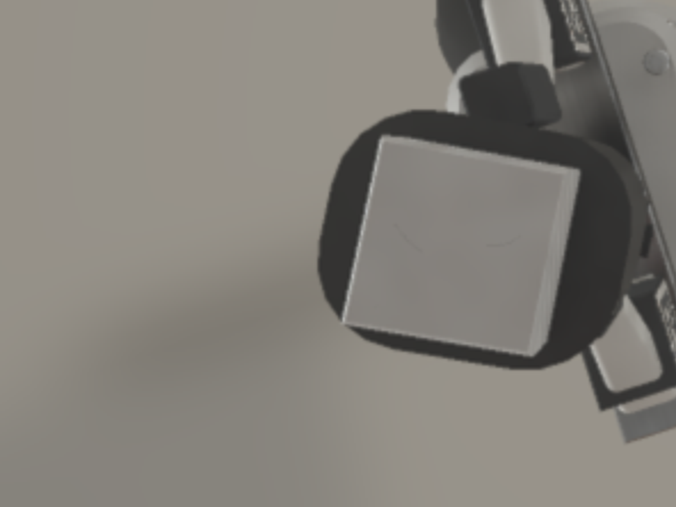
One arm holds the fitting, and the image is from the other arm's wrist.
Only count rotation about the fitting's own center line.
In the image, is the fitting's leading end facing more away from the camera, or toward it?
toward

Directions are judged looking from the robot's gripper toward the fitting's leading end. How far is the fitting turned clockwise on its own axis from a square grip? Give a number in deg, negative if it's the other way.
-29
